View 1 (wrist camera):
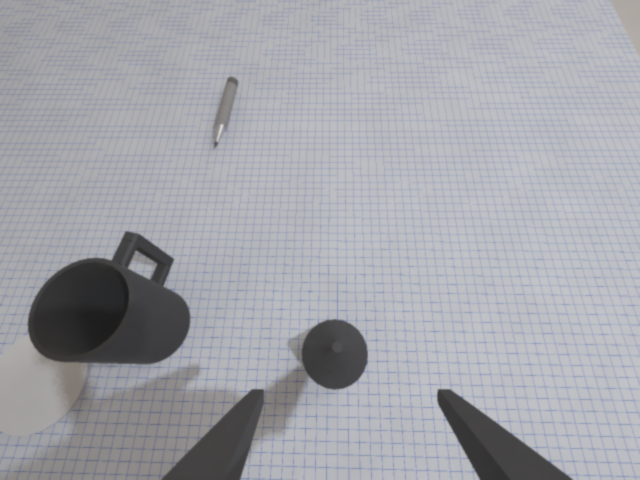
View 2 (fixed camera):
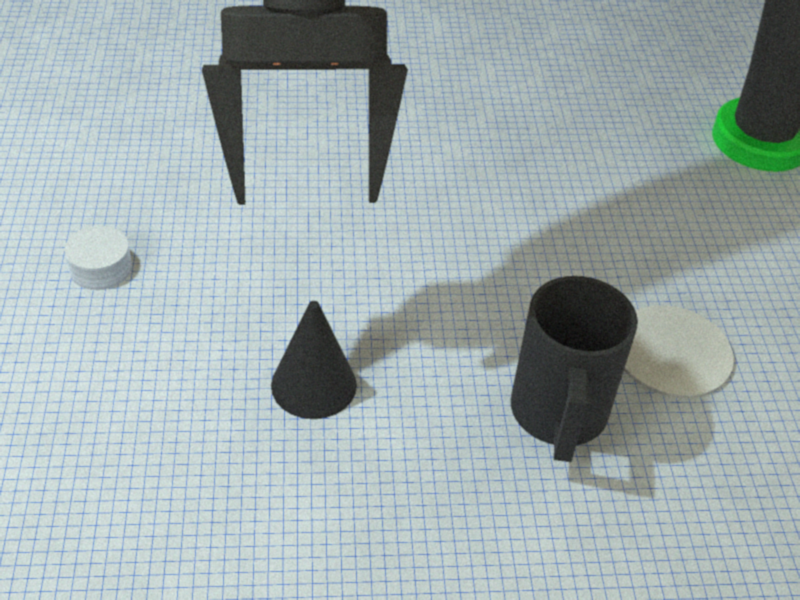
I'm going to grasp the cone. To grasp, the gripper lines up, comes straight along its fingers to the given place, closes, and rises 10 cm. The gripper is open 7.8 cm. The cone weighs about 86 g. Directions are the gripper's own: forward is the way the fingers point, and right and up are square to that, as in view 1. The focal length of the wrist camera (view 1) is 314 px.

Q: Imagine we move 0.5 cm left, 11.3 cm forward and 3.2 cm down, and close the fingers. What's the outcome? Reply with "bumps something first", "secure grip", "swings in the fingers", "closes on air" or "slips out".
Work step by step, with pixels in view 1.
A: Open fingertips: (286, 358) and (382, 358)
Their height above the table: 3.7 cm
Way in: clear.
The fingers overlap it by 2.2 cm from their tips.
Width at the pads: 3.6 cm
Once gripped, the pads press on it about 20° from head-on.
Weight: about 86 g
Center of mass: (335, 351)
The pads can hold that.
Answer: secure grip
